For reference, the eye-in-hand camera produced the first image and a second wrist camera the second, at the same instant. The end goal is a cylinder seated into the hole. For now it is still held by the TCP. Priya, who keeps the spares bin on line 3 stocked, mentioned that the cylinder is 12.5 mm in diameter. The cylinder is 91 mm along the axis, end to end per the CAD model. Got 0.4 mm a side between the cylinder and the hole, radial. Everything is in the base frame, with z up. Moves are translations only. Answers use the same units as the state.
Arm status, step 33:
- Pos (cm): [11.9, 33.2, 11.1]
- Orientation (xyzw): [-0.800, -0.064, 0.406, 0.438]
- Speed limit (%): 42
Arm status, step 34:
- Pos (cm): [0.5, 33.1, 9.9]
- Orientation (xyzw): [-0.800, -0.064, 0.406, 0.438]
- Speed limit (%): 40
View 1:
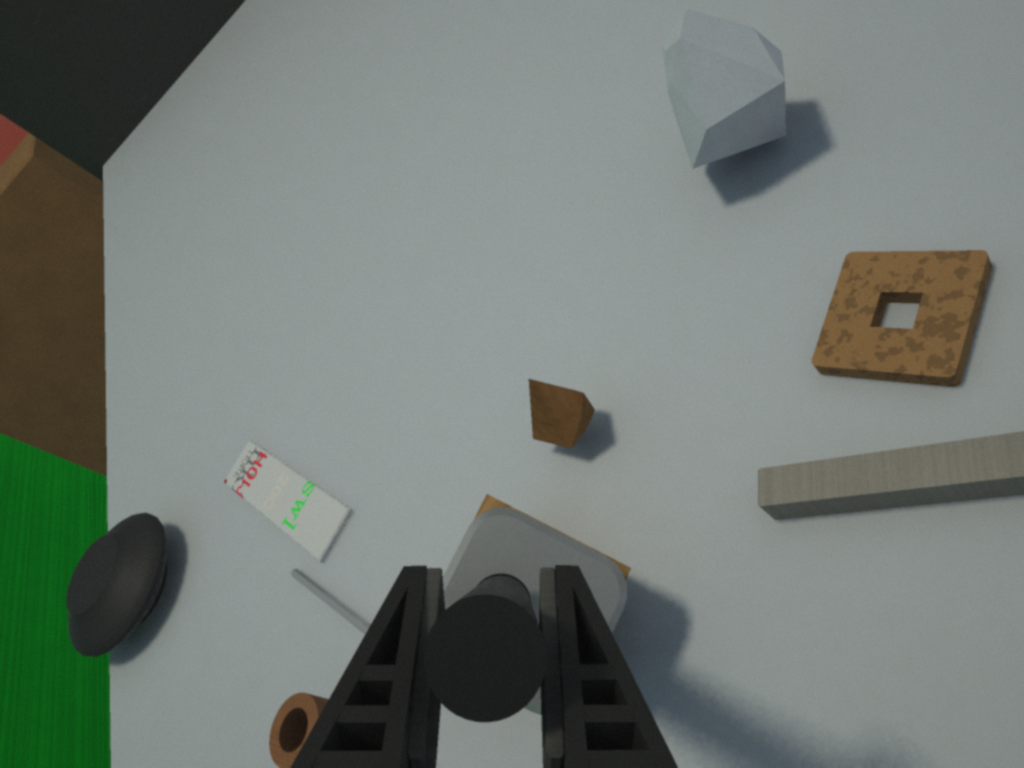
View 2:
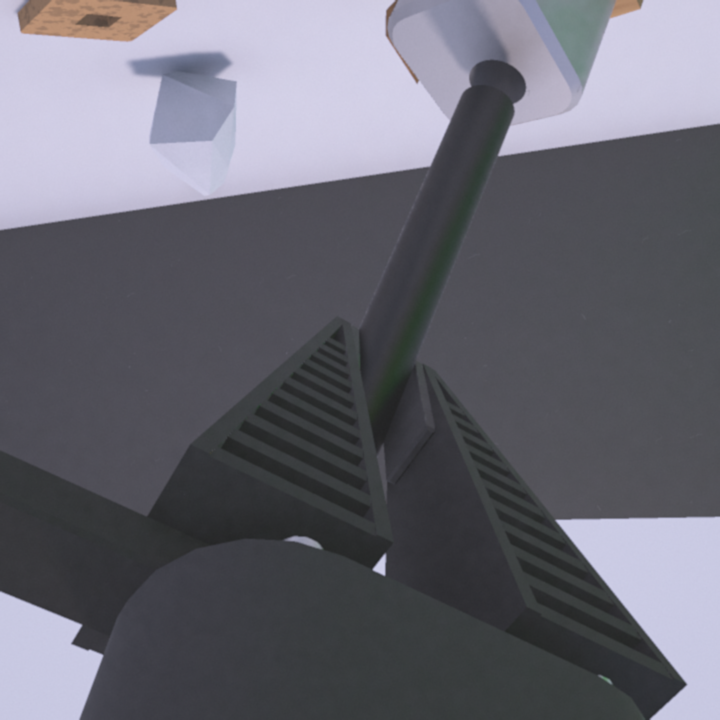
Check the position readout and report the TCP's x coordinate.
0.5 cm
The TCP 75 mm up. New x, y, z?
[0.5, 33.1, 17.4]
